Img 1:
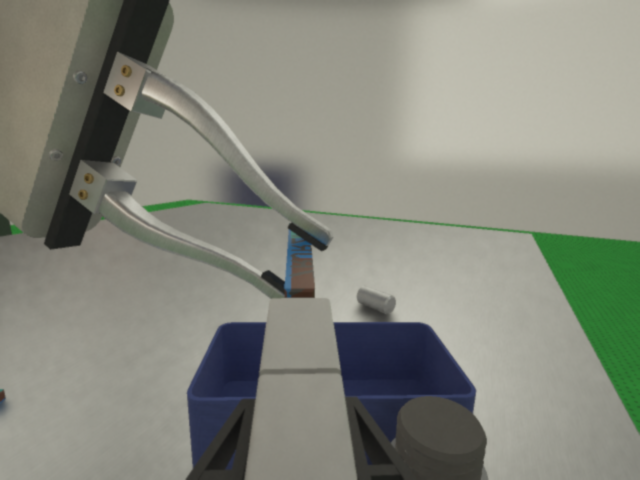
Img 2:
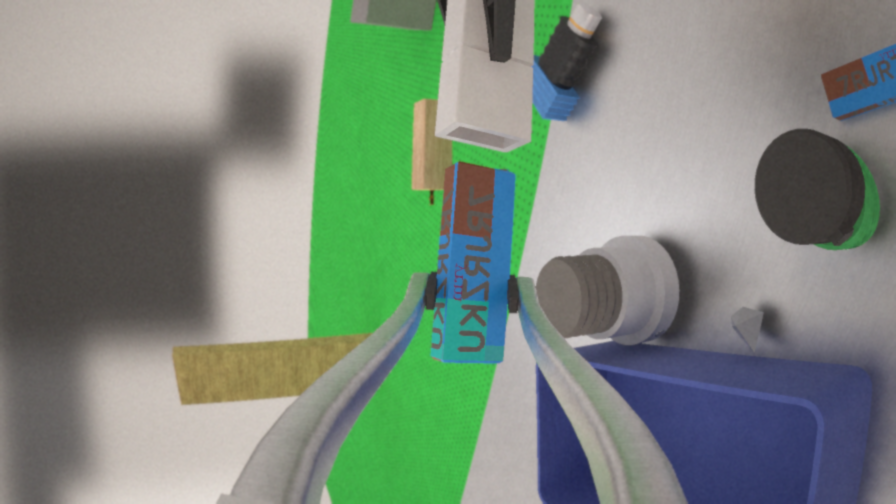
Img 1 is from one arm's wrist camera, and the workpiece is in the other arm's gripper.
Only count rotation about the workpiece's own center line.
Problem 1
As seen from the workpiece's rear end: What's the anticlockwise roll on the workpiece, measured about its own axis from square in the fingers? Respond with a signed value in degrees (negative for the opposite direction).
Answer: -27
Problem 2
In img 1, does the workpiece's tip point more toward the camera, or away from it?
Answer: toward
